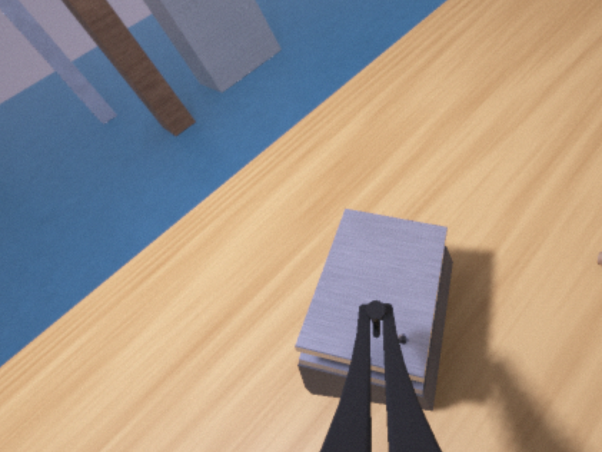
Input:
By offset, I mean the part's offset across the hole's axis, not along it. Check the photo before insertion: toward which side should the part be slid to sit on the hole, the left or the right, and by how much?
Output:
The right, 10 mm
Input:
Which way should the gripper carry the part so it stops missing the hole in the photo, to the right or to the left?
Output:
It should carry it to the right.
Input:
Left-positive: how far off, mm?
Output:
10 mm
